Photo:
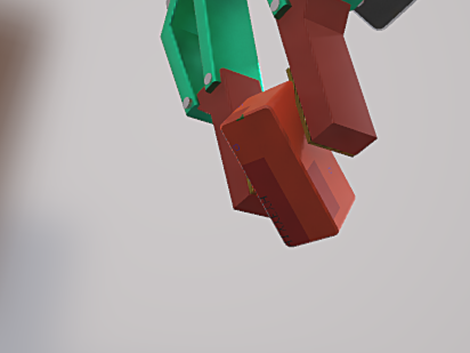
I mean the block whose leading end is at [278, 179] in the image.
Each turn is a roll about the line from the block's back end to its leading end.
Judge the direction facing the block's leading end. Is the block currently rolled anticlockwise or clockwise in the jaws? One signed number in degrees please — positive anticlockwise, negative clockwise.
-19
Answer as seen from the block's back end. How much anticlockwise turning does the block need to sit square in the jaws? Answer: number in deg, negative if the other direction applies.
-19
